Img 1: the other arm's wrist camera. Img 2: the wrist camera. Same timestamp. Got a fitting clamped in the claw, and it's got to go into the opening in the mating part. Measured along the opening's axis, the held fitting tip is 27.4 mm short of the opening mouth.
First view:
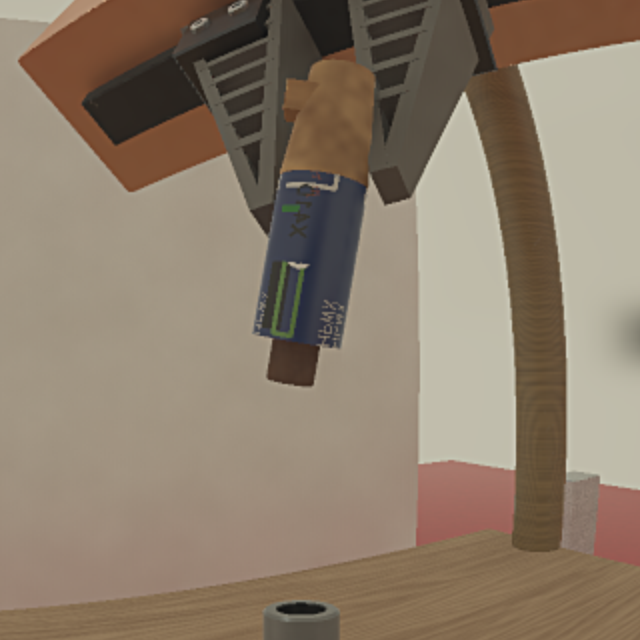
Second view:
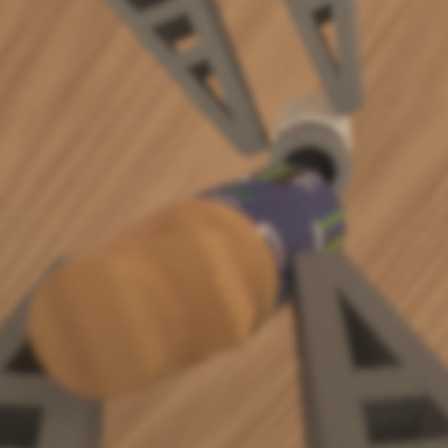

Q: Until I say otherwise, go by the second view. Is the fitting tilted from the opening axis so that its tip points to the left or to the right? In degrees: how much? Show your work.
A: Tip at (299, 217)
30 mm back along its center line: (158, 297)
If it were straight, that would be at (283, 368)
The difference has a component of 127.2 px to the left
At about 17.26 px/mm, that's 127.2 / 17.26 = 7.4 mm
Its tail end leans asin(7.4 / 30) = 14° that way, so its tip points to the right
Final answer: right, 14°
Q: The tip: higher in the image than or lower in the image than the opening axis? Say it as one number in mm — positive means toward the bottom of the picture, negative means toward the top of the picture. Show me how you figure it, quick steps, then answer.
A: Tip at (299, 217), opening at (308, 172)
Gap along the axis ≈ 27.4 mm
Pushed straight in, it lands at (307, 141)
Its miss has a component of 30.7 px toward the top of the picture
Scale that way ≈ 8.63 px/mm
Offset = 30.7 / 8.63 = 3.6 mm
Final answer: -3.6
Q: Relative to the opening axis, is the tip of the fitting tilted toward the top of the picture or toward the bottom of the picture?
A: down
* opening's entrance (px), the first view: (301, 608)
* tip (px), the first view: (289, 382)
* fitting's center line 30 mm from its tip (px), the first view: (332, 134)
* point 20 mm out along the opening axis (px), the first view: (301, 446)
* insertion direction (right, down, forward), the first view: [0.00, 0.99, -0.12]
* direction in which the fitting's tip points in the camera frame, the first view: [-0.17, 0.98, 0.10]
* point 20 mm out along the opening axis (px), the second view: (303, 228)
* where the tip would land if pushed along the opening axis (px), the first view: (289, 615)
